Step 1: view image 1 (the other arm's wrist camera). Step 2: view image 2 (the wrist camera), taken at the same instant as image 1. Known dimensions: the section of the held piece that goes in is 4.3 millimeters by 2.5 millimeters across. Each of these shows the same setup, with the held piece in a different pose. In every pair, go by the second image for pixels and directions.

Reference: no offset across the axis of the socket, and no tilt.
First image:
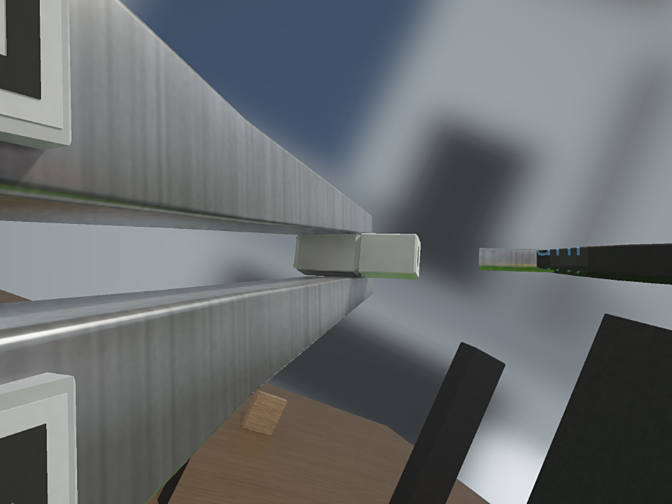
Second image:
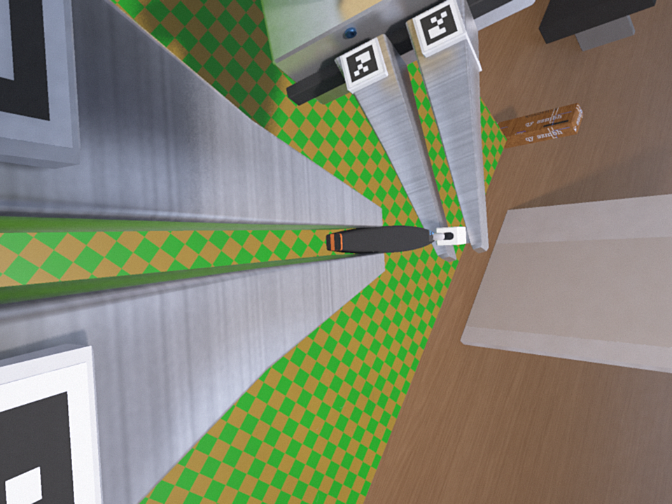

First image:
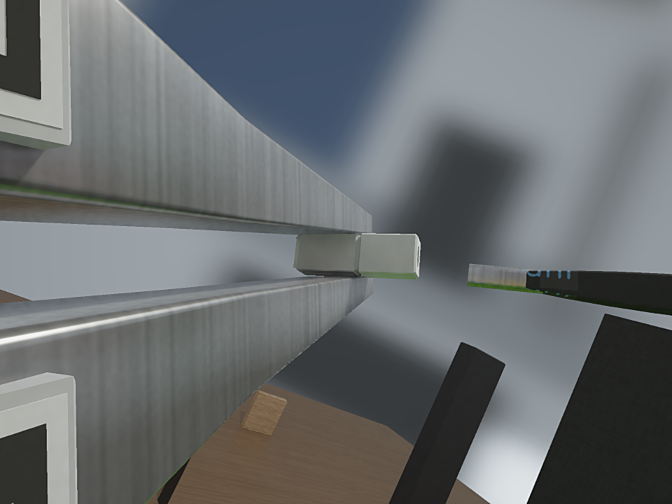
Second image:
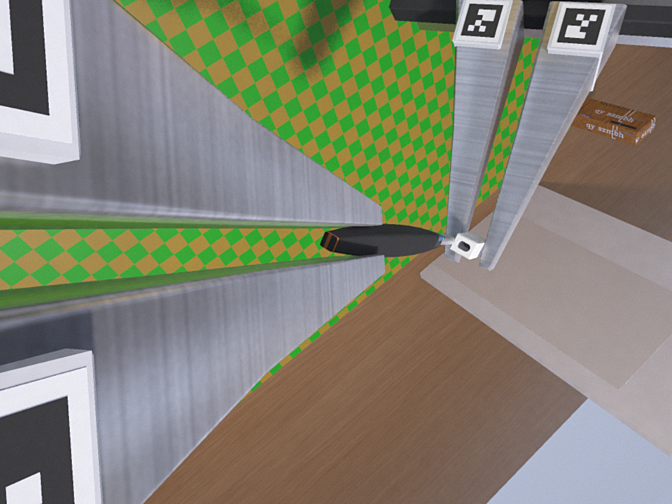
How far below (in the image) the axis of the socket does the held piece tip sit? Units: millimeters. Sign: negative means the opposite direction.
-2.5

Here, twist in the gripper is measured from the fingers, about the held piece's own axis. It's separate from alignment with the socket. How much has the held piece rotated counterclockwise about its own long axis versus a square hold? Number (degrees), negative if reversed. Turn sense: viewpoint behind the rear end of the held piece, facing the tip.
-29.4

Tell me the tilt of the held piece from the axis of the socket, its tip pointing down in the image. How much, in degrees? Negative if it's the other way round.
0.7
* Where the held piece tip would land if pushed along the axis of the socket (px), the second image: (456, 238)
